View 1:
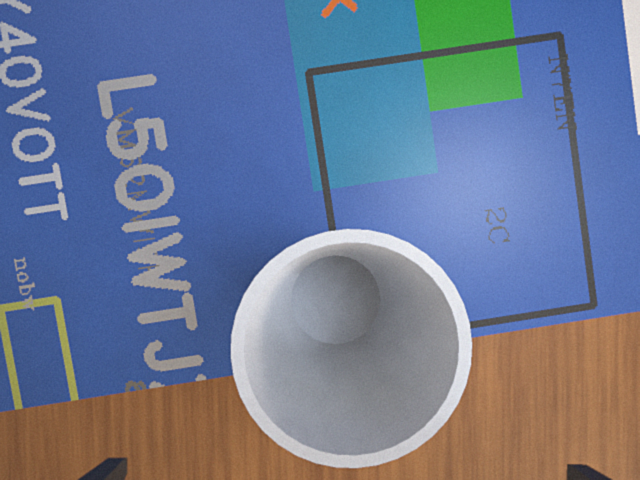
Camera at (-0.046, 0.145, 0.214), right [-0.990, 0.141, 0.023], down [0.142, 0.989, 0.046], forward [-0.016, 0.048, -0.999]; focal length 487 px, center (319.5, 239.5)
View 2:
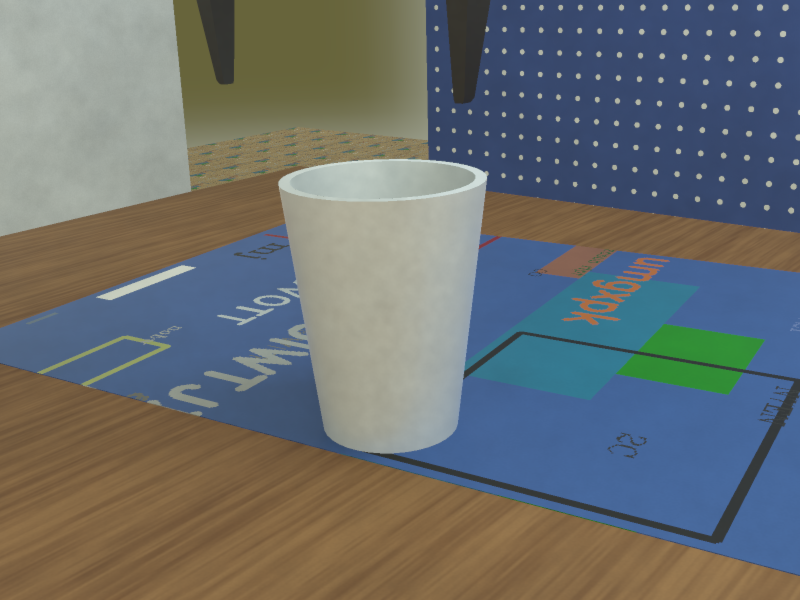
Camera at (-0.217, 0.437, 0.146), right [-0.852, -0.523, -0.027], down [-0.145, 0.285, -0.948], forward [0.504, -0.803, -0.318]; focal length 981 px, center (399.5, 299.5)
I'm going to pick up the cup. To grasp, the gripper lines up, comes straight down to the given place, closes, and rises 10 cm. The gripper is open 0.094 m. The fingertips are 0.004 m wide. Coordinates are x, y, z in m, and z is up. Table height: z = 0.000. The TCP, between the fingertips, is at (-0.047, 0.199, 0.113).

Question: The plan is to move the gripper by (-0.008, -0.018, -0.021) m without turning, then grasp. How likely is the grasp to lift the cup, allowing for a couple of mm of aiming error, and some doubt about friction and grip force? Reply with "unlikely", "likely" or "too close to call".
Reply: unlikely
